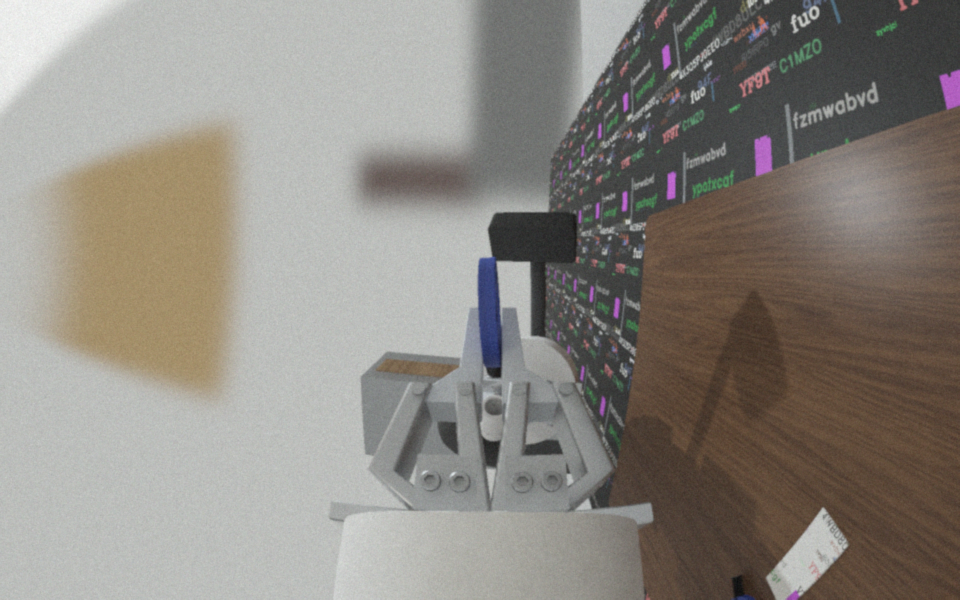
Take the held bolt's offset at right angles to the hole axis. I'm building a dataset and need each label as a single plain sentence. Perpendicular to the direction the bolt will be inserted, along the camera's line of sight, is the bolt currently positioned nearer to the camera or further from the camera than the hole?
It is positioned further from the camera.
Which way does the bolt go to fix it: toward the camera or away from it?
Toward the camera, 5 mm.
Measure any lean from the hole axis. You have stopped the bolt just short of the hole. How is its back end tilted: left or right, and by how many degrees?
Left, 5°
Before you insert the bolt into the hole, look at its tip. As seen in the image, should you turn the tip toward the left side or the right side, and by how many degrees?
The left side, 5 degrees
